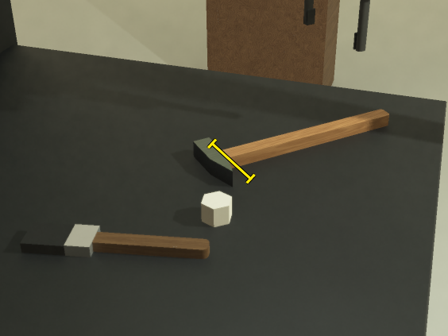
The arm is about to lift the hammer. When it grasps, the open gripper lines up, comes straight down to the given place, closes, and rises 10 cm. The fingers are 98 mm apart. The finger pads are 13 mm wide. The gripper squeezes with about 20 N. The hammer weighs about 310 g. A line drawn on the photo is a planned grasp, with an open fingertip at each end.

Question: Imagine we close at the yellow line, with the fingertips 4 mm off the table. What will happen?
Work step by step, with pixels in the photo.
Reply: Open fingertips: (212, 143) and (250, 178)
Way in: clear.
The fingers overlap it by 12 mm from their tips.
Width at the pads: 19 mm
Once gripped, the pads press on it head-on.
Weight: about 310 g
Center of mass: (229, 155), 3 mm horizontally from the middle of where it's gripped
The pads can hold that.
Answer: It's held firmly, and lifts cleanly.
